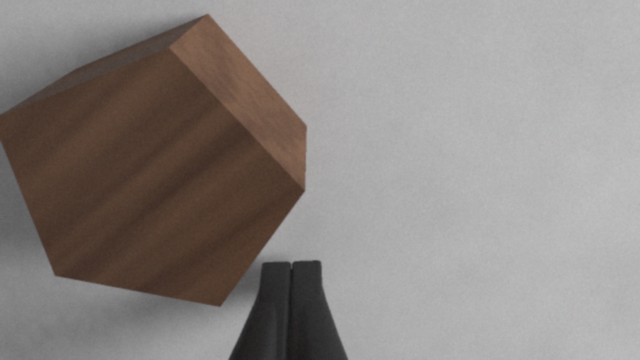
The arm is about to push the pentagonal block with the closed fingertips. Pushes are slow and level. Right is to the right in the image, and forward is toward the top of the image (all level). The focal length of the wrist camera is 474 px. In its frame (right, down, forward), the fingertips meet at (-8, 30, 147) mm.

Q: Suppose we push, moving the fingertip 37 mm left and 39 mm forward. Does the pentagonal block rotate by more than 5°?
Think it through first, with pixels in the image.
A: The push goes from (292, 277) to (150, 165).
In the image, it goes mostly left.
The center of mass is at (173, 160). Projected to the push's height, it's at (185, 139).
The push's line passes below the center of mass.
Pushing left, below the center of mass, turns it clockwise.
Answer: Yes
